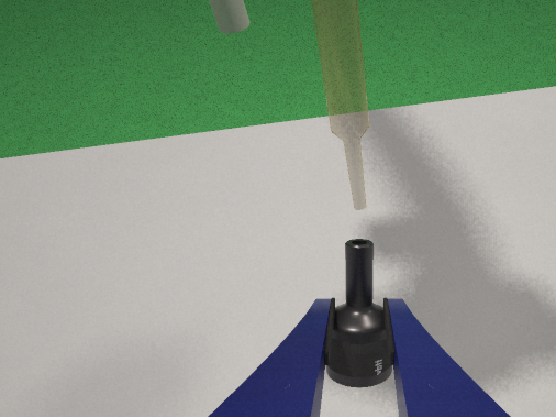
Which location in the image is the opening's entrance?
(359, 242)
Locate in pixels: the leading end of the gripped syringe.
(360, 207)
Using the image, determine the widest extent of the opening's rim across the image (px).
16
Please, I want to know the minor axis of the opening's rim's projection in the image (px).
4
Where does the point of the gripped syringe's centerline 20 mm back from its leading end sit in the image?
(351, 137)
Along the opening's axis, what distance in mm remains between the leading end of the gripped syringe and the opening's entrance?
11.5 mm
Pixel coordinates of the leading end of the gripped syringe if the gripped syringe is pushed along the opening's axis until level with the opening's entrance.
(360, 245)
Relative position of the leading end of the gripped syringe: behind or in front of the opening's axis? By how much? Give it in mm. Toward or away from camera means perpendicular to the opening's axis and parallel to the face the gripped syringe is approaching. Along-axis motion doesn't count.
3.0 mm in front
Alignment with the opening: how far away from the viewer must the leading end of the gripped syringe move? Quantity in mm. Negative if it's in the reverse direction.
3.0
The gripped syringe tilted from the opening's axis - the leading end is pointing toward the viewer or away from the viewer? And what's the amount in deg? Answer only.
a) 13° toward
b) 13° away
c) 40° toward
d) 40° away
b
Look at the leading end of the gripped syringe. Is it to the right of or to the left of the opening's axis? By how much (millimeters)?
0.3 mm right
